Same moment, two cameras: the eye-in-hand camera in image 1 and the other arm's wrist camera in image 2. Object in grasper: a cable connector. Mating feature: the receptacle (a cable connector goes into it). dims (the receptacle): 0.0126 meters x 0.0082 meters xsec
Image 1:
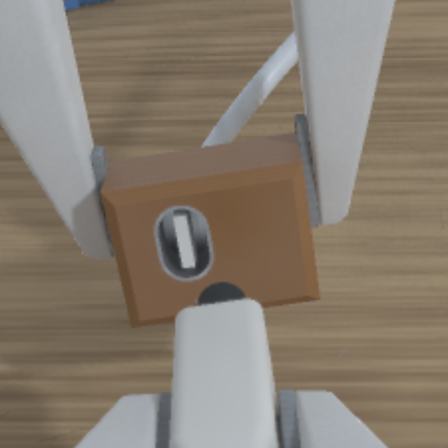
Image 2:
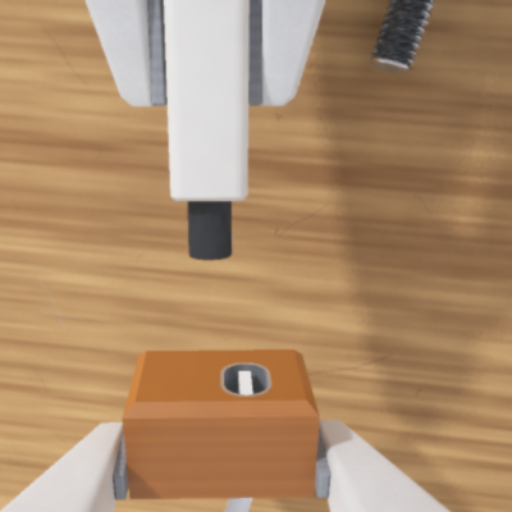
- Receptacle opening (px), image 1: [184, 243]
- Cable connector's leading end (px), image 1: [224, 315]
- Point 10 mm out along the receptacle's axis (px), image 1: [182, 266]
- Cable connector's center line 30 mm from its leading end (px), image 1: [228, 434]
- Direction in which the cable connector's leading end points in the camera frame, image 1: [-0.03, -0.53, 0.85]
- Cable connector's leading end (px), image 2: [210, 253]
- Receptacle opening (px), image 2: [245, 378]
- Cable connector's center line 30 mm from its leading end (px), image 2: [207, 64]
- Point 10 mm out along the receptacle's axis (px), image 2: [246, 329]
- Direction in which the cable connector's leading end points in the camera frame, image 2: [0.01, 0.92, 0.39]
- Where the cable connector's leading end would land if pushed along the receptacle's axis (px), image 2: [212, 370]
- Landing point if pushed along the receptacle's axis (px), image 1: [223, 257]
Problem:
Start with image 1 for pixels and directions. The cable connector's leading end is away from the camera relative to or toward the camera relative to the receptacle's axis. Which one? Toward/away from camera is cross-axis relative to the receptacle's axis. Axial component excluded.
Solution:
Away
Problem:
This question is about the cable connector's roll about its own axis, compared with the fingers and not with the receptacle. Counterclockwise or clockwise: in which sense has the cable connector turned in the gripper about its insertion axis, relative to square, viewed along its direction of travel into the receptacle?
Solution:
Counterclockwise
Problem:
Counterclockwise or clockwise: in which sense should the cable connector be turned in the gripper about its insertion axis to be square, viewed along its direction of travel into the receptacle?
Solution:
Clockwise
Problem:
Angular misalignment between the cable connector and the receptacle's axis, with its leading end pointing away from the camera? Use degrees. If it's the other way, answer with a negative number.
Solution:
-4.8
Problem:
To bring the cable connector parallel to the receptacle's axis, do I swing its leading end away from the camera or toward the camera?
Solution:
Away
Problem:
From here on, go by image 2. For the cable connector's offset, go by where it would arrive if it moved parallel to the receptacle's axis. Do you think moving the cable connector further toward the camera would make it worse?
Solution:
No
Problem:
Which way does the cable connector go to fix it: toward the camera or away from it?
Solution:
Toward the camera, 3.5 mm.
